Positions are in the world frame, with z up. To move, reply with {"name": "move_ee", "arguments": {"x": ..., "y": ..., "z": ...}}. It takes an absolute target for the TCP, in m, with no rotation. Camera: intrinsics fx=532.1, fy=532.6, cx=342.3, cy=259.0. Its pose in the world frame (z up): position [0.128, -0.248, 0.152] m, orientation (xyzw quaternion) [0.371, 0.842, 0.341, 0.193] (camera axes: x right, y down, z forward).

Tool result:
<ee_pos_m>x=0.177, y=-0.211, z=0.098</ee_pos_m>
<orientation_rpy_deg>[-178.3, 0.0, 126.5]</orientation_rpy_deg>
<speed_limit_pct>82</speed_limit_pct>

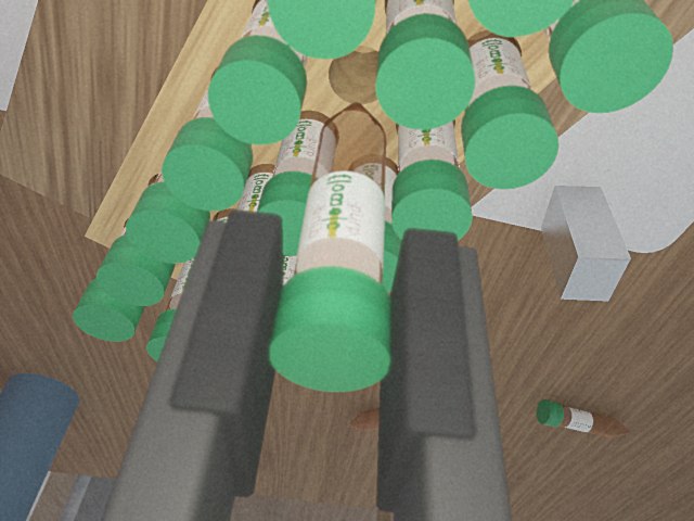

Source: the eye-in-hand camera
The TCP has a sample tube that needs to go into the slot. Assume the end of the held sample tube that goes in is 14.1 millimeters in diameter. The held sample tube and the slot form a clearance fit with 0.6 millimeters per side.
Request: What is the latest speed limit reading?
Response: 82%
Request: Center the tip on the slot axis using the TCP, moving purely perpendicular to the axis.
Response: {"name": "move_ee", "arguments": {"x": 0.177, "y": -0.211, "z": 0.098}}
